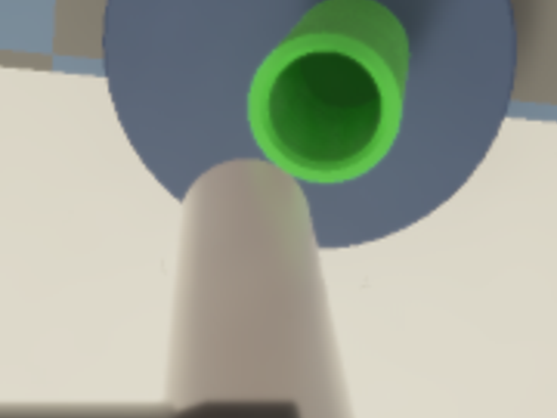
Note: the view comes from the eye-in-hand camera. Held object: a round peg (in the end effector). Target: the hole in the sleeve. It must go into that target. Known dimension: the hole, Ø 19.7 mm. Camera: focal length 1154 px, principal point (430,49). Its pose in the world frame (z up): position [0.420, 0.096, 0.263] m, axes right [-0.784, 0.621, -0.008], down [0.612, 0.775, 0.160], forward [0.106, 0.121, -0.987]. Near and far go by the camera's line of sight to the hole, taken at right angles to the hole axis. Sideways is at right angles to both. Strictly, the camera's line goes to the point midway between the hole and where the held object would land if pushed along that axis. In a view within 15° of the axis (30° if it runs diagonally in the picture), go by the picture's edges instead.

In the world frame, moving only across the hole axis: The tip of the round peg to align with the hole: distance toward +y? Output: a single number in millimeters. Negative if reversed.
-3.2
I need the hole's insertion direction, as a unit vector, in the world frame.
[0.00, 0.00, -1.00]
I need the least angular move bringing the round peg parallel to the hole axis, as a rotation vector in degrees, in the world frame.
[8, 7, 0]
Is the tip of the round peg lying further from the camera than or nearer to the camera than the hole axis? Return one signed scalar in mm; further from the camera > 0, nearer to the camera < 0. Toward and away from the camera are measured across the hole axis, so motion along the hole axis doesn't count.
14.7
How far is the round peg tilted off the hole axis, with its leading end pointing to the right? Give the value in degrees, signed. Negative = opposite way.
-10
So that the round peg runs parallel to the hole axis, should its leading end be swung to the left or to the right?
right
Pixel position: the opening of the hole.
(324,108)
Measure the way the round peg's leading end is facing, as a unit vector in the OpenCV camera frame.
[-0.17, -0.19, 0.97]
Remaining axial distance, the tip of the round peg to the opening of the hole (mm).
Can't tell exactly when looking along the axis: roughly 22 to 43 mm. A side view would settle it.
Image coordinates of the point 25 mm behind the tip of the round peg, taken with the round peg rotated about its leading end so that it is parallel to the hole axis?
(212,280)
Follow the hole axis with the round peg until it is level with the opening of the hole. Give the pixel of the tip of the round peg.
(269,174)
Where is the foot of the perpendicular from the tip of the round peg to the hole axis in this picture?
(307,145)
